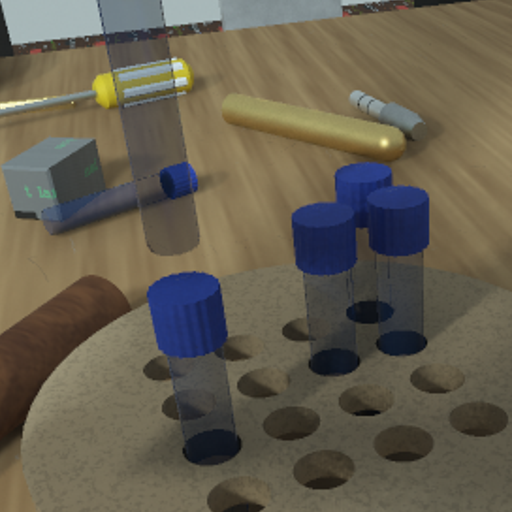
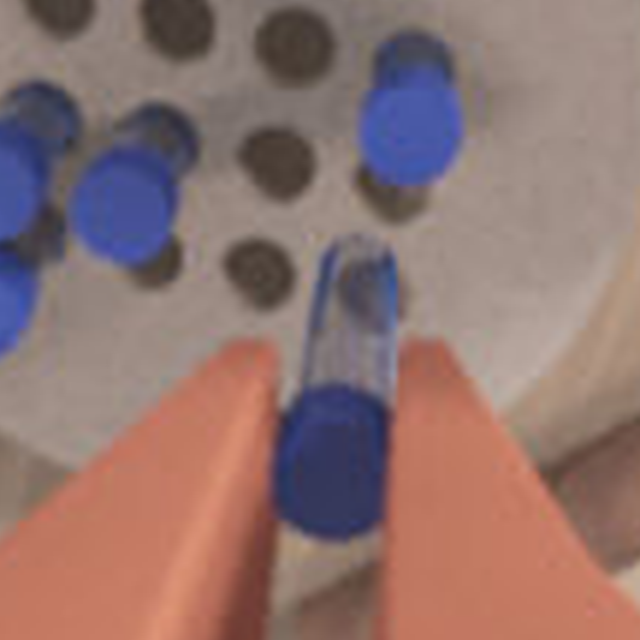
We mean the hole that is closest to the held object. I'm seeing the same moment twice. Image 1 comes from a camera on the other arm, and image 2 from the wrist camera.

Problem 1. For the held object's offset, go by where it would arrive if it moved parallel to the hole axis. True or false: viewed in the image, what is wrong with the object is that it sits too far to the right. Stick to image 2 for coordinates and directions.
False
